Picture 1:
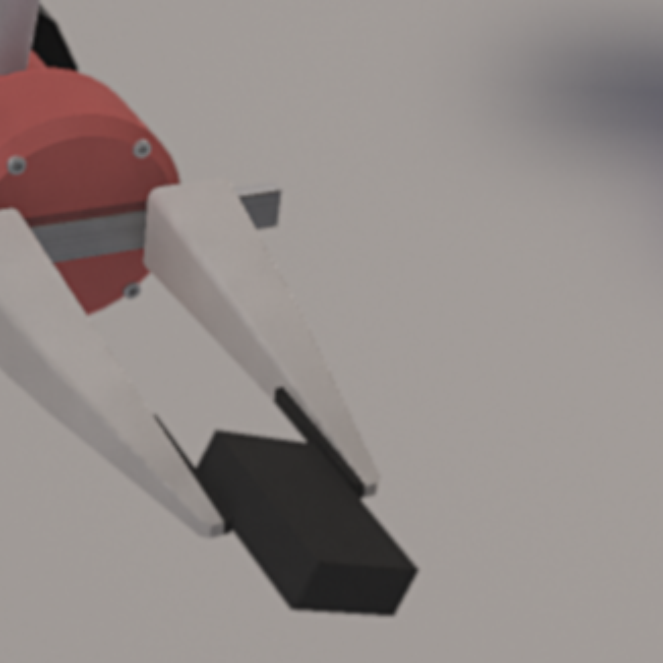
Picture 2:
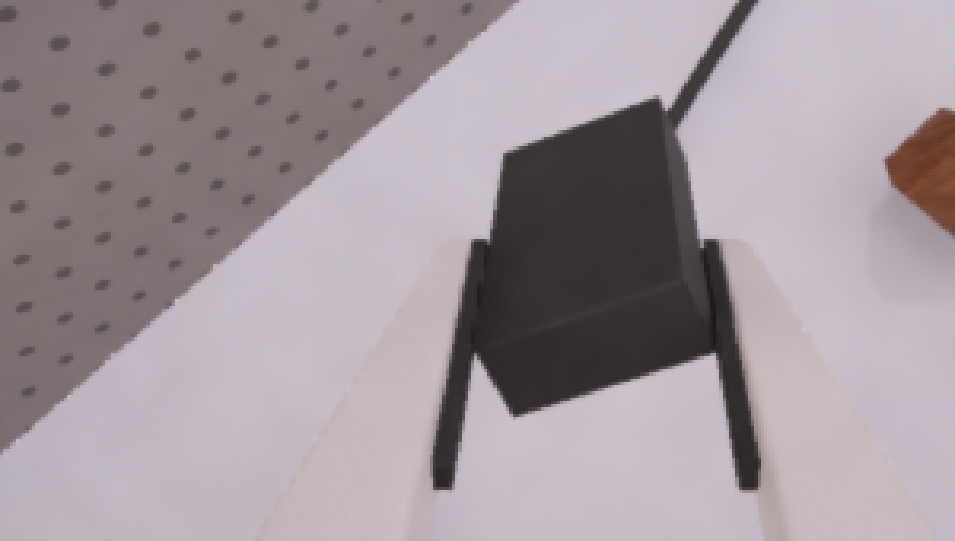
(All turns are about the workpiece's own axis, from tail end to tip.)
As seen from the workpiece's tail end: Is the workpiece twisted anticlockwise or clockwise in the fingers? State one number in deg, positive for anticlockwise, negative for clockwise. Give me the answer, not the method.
23
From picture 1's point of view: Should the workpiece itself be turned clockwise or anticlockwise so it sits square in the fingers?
anticlockwise
